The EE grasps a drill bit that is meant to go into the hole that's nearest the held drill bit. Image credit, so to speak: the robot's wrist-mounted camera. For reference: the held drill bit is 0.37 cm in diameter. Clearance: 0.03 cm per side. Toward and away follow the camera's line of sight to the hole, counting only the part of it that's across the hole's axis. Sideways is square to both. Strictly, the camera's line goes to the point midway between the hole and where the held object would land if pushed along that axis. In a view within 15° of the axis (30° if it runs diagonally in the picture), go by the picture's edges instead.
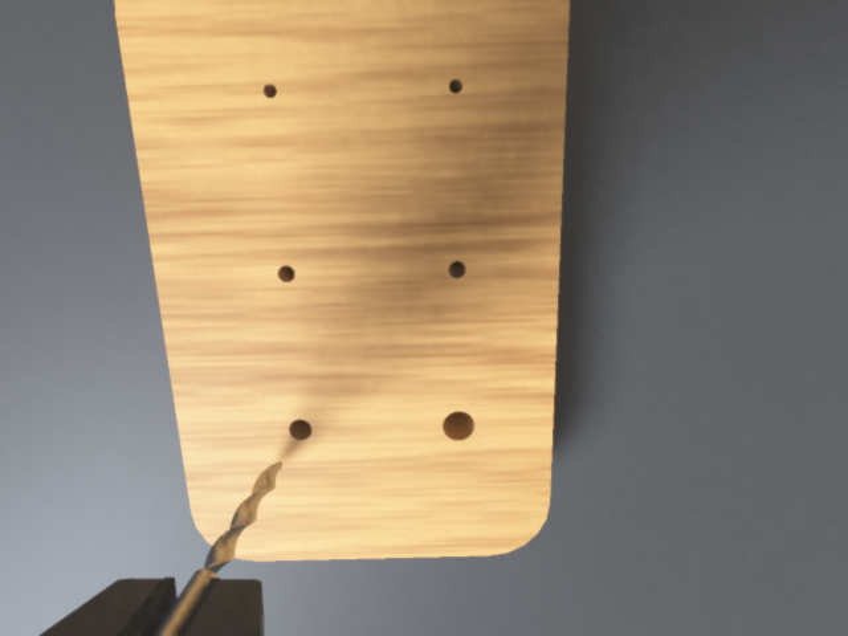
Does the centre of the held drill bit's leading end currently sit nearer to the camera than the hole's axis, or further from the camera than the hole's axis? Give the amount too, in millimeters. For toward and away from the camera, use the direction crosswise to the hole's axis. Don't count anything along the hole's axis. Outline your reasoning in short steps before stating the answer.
Leading end at [275, 468], hole at [300, 429]
Gap along the axis ≈ 2.3 mm
Pushed straight in, it lands at [278, 462]
Its miss has a component of 38.4 px further from the camera
Scale that way ≈ 4.68 px/mm
Offset = 38.4 / 4.68 = 8.2 mm
=> further, 8.2 mm

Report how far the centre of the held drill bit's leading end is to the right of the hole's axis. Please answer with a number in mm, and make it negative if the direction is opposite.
-1.2

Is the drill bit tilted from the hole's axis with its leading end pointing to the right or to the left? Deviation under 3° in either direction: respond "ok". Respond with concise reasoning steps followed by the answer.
Leading end at [275, 468]
30 mm back along its center line: [204, 581]
If it were straight, that would be at [221, 581]
The difference has a component of 15.2 px to the left
At about 7.31 px/mm, that's 15.2 / 7.31 = 2.1 mm
Its back end leans asin(2.1 / 30) = 4° that way, so its leading end points to the right
=> right

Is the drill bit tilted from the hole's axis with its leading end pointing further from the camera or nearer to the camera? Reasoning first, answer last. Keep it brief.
Leading end at [275, 468]
30 mm back along its center line: [204, 581]
If it were straight, that would be at [221, 581]
The difference has a component of 6.6 px further from the camera
At about 6.04 px/mm, that's 6.6 / 6.04 = 1.1 mm
Its back end leans asin(1.1 / 30) = 2° that way, so its leading end points nearer to the camera
=> nearer
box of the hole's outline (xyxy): [289, 419, 311, 440]
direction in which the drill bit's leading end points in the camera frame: [0.07, -0.26, 0.96]
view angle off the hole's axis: 29°
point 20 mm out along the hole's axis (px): [273, 488]
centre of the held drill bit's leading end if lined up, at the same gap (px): [297, 435]
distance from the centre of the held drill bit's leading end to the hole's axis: 8.3 mm
